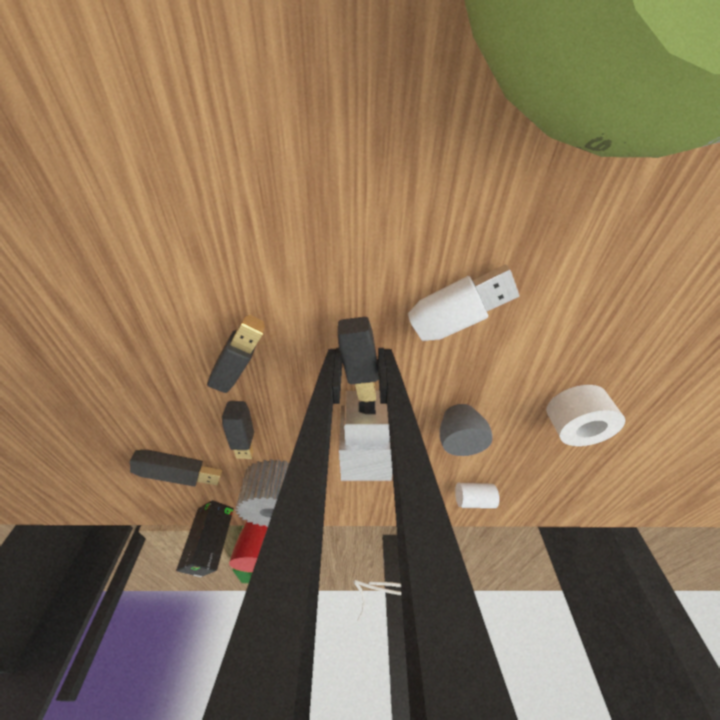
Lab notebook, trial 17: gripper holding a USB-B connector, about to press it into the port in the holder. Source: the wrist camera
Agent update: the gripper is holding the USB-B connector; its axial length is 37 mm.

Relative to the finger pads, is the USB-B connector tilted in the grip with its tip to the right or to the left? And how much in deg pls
9° right

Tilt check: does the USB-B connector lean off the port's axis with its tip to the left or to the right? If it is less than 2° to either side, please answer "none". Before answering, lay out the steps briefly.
Tip at [367, 394]
30 mm back along its center line: [356, 340]
If it were straight, that would be at [368, 340]
The difference has a component of 12.4 px to the left
At about 2.72 px/mm, that's 12.4 / 2.72 = 4.6 mm
Its back end leans asin(4.6 / 30) = 9° that way, so its tip points to the right
Answer: Right

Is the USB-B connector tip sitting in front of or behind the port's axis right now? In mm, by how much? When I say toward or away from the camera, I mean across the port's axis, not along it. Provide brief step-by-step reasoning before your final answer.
Tip at [367, 394], port at [366, 406]
Gap along the axis ≈ 6.8 mm
Pushed straight in, it lands at [367, 404]
Its miss has a component of 2.0 px away from the viewer
Scale that way ≈ 1.76 px/mm
Offset = 2.0 / 1.76 = 1.1 mm
Answer: 1.1 mm behind

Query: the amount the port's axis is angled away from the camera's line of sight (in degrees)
40

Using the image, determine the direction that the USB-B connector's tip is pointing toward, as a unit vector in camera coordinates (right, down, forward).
[0.15, 0.73, 0.66]

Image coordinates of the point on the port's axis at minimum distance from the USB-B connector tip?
[367, 396]

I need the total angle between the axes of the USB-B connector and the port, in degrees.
9
